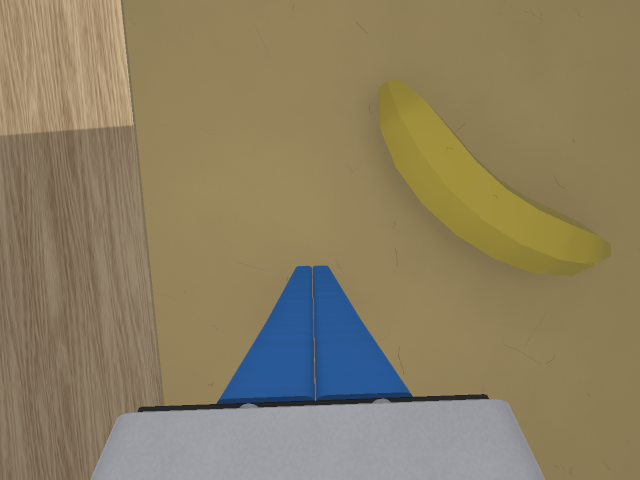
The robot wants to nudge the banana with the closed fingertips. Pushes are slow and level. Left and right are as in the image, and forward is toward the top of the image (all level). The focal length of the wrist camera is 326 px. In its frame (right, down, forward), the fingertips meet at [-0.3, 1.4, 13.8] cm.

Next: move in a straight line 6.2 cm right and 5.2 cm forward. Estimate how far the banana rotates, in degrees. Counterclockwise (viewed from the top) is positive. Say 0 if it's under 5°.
-28
